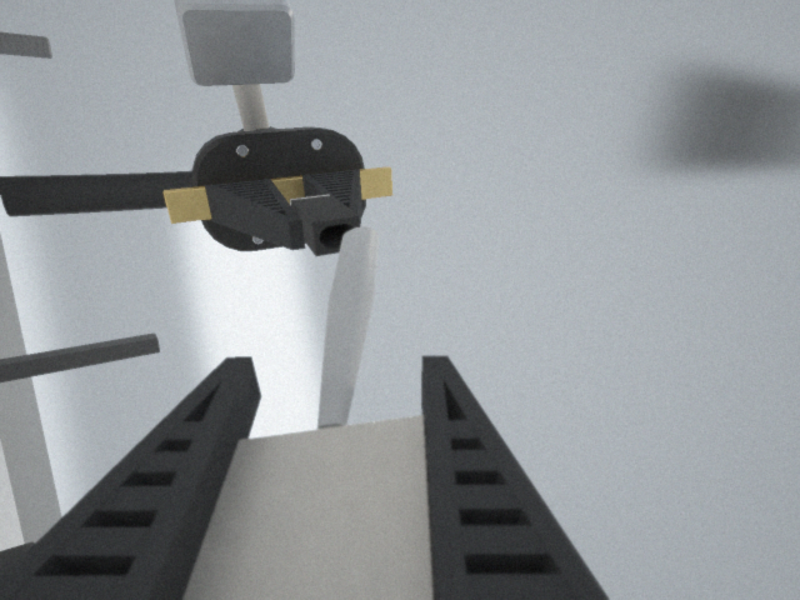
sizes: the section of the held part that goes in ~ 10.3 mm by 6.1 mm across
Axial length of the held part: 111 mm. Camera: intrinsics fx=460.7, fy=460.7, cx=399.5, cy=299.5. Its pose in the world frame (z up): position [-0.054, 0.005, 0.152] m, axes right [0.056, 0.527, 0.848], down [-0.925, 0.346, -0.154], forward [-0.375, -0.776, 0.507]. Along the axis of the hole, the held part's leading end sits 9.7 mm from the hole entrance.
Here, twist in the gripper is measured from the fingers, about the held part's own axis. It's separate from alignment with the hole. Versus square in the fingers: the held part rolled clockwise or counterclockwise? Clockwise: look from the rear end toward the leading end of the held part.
counterclockwise
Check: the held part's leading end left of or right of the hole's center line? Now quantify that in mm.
right, 4.5 mm
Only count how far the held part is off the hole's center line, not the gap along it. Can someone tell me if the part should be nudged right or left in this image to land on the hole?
It should be nudged left.
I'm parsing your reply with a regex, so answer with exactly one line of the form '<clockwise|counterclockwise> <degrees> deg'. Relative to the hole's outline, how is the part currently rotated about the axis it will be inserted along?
counterclockwise 11 deg
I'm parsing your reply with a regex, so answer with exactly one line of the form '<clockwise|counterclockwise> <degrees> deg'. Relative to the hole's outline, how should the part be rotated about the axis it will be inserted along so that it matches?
clockwise 11 deg
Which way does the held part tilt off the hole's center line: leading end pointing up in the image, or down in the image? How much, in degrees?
up, 11 degrees
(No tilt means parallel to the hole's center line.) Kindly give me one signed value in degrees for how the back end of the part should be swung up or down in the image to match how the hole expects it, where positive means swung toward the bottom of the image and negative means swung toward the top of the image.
-11°
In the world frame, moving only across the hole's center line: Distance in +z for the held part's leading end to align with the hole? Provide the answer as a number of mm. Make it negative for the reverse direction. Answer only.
-4.2
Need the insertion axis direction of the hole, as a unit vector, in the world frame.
[0.00, -0.99, 0.17]
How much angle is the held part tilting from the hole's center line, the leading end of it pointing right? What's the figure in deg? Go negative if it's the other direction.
+22
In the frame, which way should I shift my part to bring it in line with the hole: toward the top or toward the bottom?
bottom
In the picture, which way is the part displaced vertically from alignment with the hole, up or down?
Up
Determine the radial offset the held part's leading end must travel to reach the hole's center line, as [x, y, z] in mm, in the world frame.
[-3.4, -0.7, -4.2]
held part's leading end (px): (361, 232)
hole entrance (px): (338, 236)
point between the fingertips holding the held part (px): (339, 376)
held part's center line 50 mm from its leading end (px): (344, 345)
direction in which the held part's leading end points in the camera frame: [0.00, -0.56, 0.83]
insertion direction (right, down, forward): [-0.38, -0.37, 0.85]
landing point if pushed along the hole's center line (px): (351, 225)
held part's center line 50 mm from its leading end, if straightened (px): (440, 295)
